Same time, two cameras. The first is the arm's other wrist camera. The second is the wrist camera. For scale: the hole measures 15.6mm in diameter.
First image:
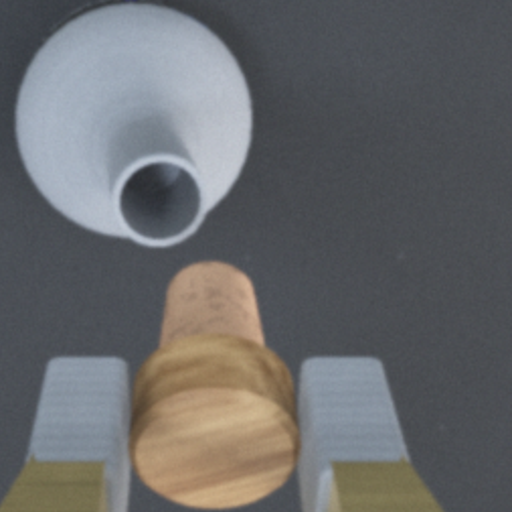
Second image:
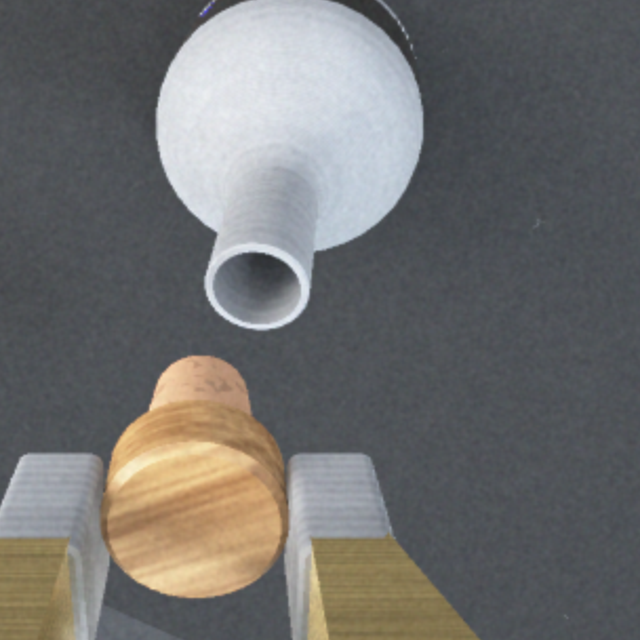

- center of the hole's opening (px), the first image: (160, 201)
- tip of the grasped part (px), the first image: (210, 296)
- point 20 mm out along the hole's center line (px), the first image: (172, 240)
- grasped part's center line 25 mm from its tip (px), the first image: (213, 429)
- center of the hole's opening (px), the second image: (256, 289)
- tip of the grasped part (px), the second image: (201, 396)
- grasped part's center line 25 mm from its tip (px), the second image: (195, 505)
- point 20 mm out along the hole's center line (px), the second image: (242, 363)
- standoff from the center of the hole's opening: 33 mm
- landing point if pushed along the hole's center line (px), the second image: (233, 267)
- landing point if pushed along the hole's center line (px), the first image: (182, 220)

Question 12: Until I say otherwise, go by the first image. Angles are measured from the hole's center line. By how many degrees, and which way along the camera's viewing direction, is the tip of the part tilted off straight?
11° toward the camera

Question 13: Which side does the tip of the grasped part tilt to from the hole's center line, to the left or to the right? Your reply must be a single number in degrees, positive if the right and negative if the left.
12

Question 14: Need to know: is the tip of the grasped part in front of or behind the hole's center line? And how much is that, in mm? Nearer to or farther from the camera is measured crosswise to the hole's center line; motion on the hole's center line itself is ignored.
behind, 5 mm

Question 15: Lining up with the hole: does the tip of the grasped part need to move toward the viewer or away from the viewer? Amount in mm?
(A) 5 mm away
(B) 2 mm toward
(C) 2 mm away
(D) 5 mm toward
D

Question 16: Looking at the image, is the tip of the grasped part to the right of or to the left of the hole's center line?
right

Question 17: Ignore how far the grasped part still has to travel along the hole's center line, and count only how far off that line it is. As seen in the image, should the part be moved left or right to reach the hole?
Left

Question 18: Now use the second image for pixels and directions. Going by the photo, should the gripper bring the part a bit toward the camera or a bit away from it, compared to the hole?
A bit away from the camera, 3 mm.

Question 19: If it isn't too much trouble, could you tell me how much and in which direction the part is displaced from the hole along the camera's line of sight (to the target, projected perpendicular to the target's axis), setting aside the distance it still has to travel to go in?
3 mm toward the camera

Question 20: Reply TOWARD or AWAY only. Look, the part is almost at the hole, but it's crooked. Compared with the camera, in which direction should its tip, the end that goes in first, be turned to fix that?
TOWARD

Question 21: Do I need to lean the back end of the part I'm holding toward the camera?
No.
